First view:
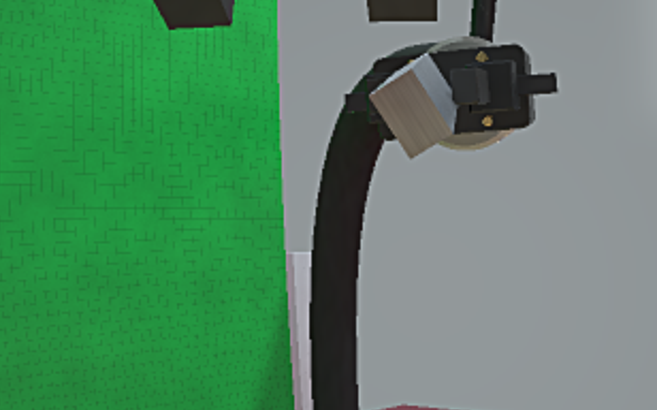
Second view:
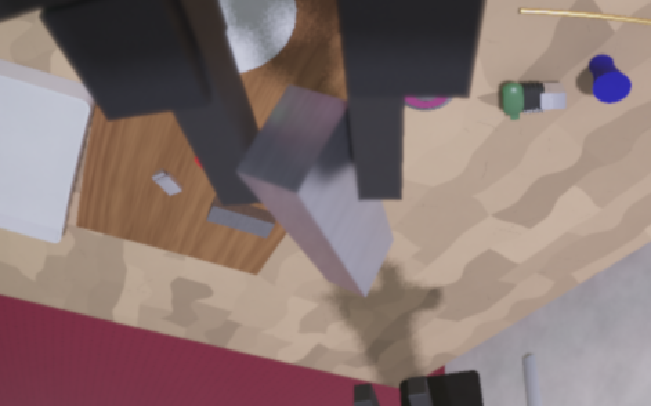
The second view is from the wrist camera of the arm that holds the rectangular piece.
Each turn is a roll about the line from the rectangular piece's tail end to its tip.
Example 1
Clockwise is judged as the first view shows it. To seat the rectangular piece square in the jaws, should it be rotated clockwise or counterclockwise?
clockwise

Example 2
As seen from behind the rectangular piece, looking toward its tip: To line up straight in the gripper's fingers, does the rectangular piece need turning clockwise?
no

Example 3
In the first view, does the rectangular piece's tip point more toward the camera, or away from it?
toward

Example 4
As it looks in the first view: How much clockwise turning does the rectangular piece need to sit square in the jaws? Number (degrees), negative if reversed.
26

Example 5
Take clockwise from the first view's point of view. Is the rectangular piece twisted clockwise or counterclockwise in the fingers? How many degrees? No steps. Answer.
26° counterclockwise
